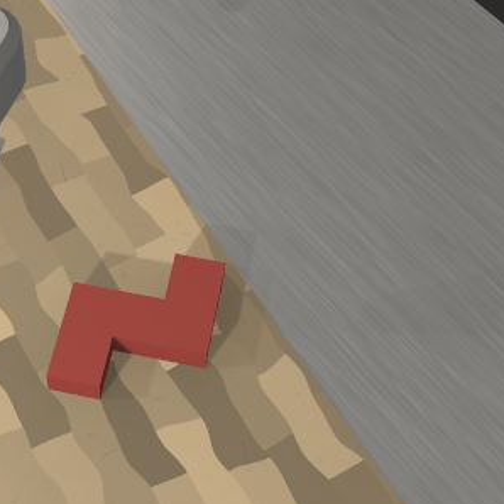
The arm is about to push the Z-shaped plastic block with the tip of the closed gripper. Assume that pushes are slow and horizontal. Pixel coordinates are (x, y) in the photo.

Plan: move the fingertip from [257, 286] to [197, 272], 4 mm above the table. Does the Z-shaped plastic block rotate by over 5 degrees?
Yes.
